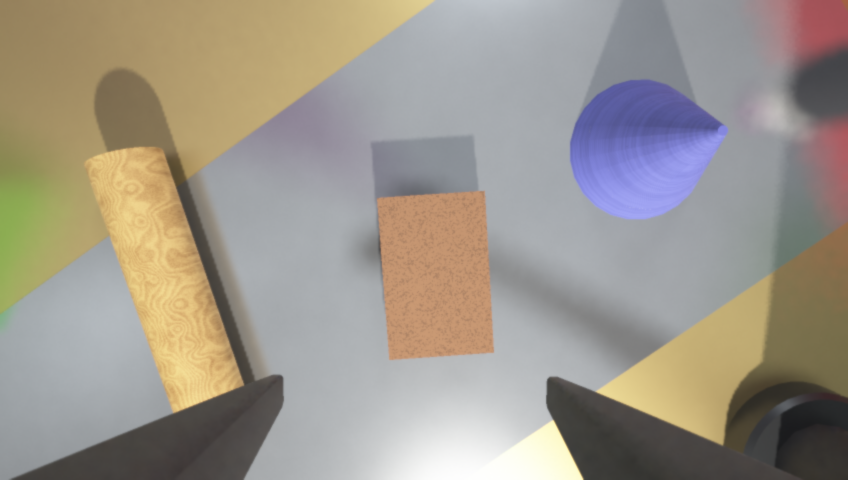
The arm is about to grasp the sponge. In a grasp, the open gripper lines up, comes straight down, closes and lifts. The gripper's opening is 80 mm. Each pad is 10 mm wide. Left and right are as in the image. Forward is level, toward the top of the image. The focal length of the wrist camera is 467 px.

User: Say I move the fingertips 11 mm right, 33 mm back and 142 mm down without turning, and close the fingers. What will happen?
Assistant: It's held firmly, and lifts cleanly.

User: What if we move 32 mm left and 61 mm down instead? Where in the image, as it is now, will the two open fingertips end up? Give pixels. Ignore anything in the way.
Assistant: [249, 333] and [434, 335]

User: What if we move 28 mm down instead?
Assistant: [305, 358] and [525, 360]

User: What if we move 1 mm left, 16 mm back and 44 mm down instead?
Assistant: [313, 383] and [512, 384]

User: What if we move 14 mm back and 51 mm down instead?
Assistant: [319, 372] and [512, 373]

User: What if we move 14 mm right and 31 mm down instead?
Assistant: [346, 355] and [561, 357]

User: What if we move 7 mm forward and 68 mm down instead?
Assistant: [326, 312] and [505, 314]
